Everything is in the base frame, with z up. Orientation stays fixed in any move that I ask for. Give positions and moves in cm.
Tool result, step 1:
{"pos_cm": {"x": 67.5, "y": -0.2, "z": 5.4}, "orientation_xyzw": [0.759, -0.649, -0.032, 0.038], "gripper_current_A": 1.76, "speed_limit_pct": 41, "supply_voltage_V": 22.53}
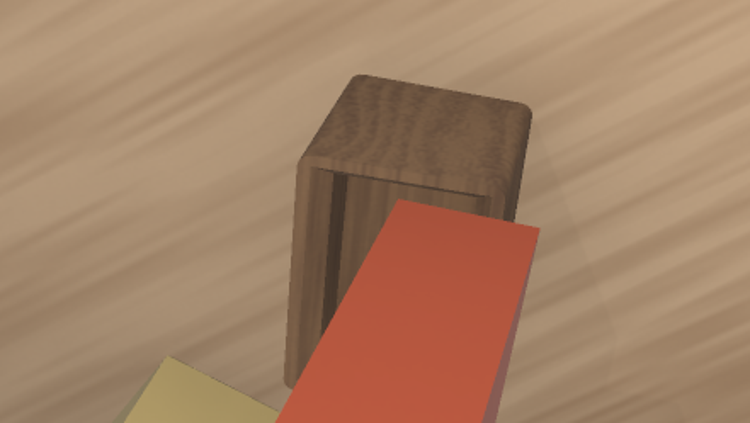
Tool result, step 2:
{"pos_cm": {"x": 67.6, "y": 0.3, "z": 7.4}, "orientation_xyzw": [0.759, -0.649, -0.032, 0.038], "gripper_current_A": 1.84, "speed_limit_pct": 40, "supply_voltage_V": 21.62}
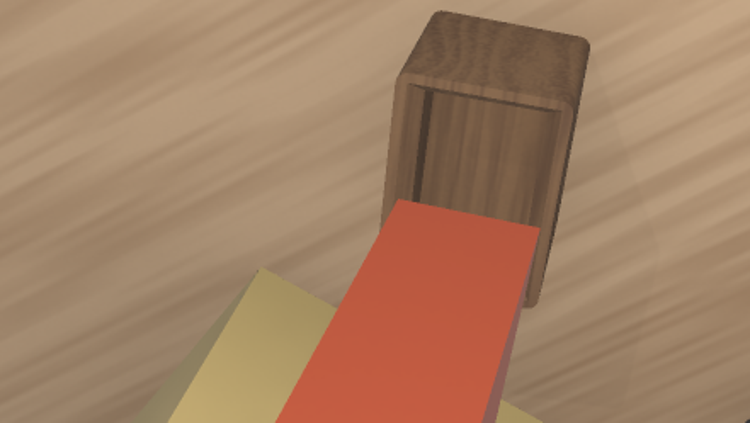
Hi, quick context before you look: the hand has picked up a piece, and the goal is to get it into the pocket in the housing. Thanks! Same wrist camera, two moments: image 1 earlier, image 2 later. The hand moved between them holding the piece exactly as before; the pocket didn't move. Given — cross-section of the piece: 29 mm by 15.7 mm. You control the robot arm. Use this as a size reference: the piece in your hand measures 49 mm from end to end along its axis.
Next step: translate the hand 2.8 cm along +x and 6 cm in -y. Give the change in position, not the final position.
{"x": 2.8, "y": -6.0, "z": 0.0}
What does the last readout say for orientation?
[0.759, -0.649, -0.032, 0.038]
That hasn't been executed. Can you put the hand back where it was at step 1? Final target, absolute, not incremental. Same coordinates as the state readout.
{"x": 67.5, "y": -0.2, "z": 5.4}
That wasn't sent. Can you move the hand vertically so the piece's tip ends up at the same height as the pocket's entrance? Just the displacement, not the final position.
{"x": 0.0, "y": 0.0, "z": -2.8}
